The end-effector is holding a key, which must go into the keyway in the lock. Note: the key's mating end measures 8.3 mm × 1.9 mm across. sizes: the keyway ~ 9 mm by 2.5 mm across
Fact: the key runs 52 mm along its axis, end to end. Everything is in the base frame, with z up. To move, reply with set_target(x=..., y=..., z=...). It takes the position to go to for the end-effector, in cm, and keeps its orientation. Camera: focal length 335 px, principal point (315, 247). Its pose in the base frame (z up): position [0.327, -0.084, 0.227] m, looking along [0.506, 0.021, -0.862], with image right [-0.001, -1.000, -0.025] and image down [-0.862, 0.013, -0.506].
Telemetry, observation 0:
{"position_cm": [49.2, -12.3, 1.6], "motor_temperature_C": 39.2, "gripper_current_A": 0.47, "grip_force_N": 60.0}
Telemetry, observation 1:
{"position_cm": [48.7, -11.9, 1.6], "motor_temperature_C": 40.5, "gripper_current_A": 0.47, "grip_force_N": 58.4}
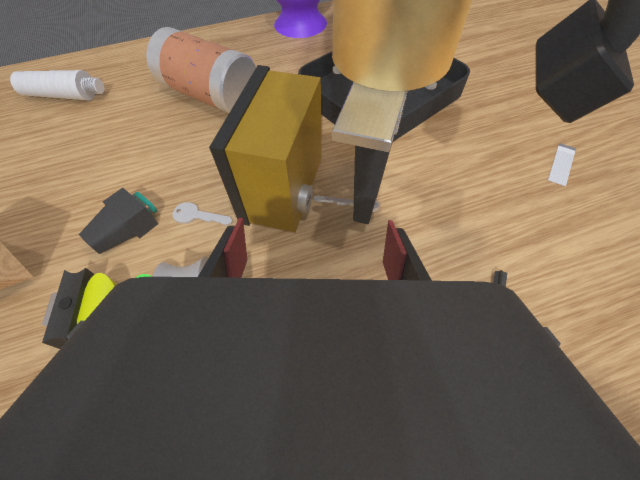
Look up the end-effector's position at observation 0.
[49.2, -12.3, 1.6]
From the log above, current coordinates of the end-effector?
[48.7, -11.9, 1.6]
